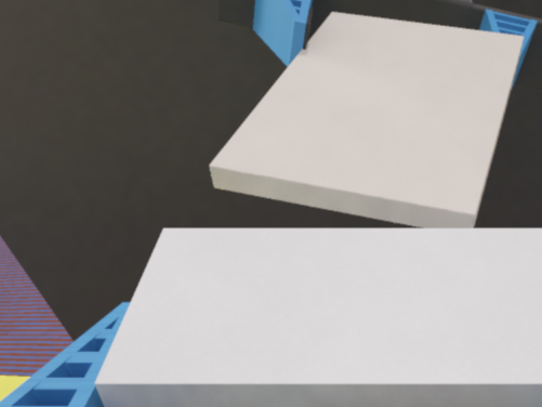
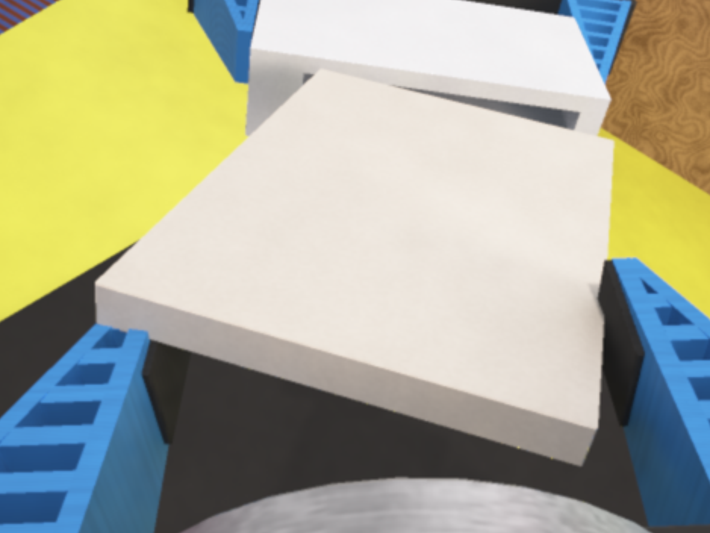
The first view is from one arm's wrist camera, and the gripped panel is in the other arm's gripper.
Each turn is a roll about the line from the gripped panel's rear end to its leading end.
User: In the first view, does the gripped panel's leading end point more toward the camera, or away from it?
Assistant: Toward
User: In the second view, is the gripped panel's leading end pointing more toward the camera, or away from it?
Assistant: Away
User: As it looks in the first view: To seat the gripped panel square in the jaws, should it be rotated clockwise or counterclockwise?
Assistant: Clockwise
